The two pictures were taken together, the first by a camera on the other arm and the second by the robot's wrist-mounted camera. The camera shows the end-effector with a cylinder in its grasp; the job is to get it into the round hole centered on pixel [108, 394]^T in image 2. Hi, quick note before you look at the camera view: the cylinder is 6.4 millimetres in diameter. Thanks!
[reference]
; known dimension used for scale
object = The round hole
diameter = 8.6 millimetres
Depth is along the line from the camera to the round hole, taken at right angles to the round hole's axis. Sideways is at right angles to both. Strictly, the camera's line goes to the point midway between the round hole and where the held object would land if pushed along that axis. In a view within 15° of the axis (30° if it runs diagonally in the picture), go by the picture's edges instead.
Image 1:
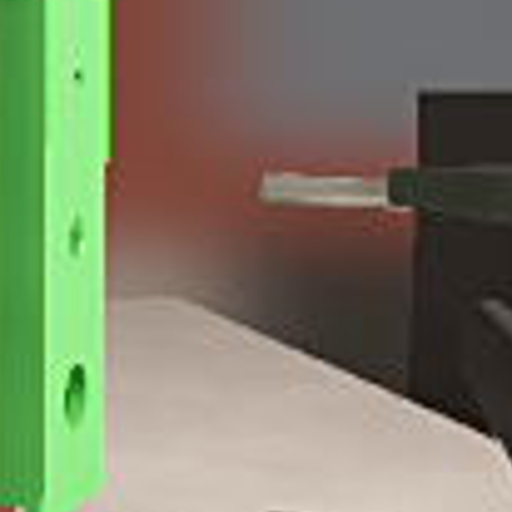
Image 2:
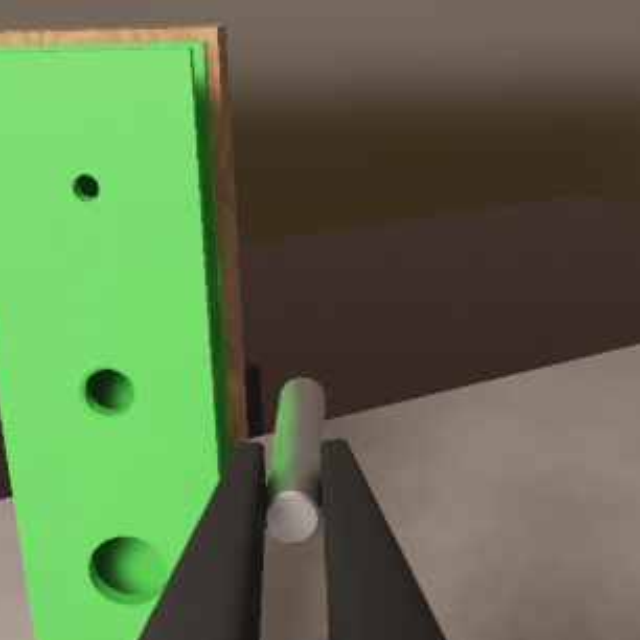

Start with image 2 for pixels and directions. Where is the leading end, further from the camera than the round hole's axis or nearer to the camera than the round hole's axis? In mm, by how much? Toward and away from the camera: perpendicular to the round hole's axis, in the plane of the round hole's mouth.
nearer, 22 mm
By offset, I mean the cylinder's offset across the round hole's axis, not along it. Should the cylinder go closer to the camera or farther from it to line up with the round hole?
Farther
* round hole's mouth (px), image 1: [77, 238]
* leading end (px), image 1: [263, 188]
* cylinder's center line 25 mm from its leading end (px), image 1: [372, 193]
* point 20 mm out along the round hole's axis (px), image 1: [168, 242]
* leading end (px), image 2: [302, 398]
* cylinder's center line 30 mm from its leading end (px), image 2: [294, 486]
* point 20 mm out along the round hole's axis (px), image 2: [84, 437]
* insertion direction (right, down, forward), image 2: [0.02, -0.42, 0.91]
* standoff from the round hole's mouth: 32 mm
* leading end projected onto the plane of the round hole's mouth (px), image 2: [308, 332]
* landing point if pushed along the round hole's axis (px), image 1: [128, 183]
